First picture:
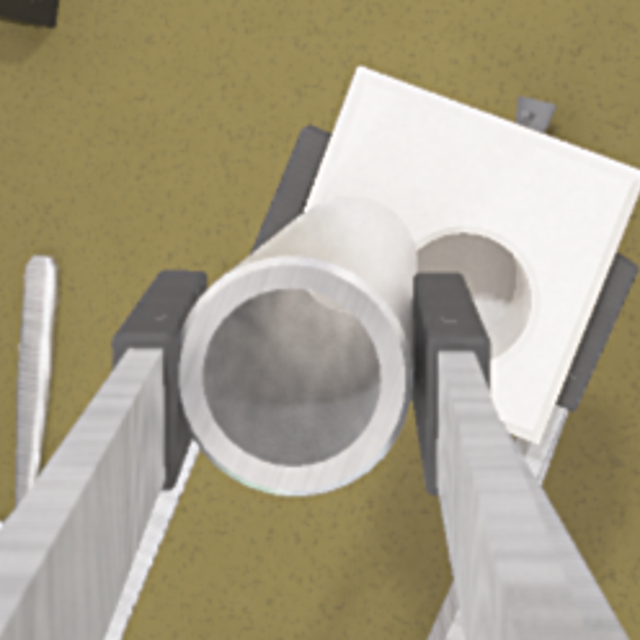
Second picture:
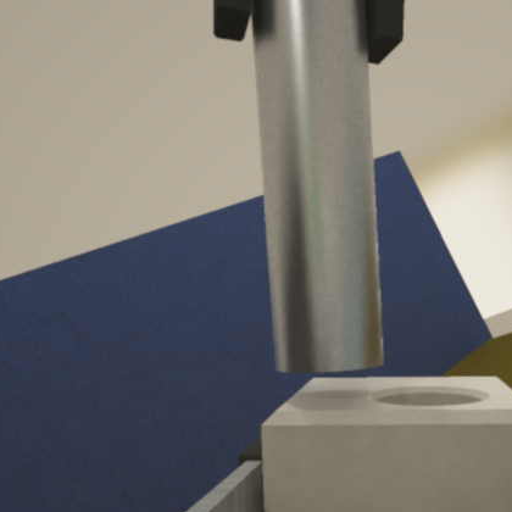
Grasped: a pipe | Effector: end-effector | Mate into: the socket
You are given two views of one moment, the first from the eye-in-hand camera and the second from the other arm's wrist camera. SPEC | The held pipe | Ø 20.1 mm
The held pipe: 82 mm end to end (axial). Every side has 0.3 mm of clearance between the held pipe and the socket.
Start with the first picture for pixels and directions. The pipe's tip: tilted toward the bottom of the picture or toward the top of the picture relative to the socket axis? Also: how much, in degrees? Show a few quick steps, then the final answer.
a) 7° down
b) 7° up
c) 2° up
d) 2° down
Tip at (349, 263)
50 mm back along its center line: (322, 316)
If it were straight, that would be at (337, 329)
The difference has a component of 12.8 px toward the top of the picture
At about 9.13 px/mm, that's 12.8 / 9.13 = 1.4 mm
Its tail end leans asin(1.4 / 50) = 2° that way, so its tip points toward the bottom of the picture
Final answer: d
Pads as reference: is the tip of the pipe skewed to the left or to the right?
right
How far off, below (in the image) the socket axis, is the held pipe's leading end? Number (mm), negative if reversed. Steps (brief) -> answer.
Tip at (349, 263), socket at (464, 301)
Gap along the axis ≈ 5.6 mm
Pushed straight in, it lands at (350, 257)
Its miss has a component of 42.0 px toward the top of the picture
Scale that way ≈ 6.52 px/mm
Offset = 42.0 / 6.52 = 6.4 mm
Final answer: -6.4
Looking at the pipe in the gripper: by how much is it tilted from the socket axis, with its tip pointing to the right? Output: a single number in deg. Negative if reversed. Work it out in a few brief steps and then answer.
Tip at (349, 263)
50 mm back along its center line: (322, 316)
If it were straight, that would be at (337, 329)
The difference has a component of 14.9 px to the left
At about 9.22 px/mm, that's 14.9 / 9.22 = 1.6 mm
Its tail end leans asin(1.6 / 50) = 2° that way, so its tip points to the right
Final answer: 2
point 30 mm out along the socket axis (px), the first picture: (479, 341)
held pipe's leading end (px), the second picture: (330, 366)
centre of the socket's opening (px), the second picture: (428, 395)
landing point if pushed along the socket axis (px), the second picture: (330, 395)
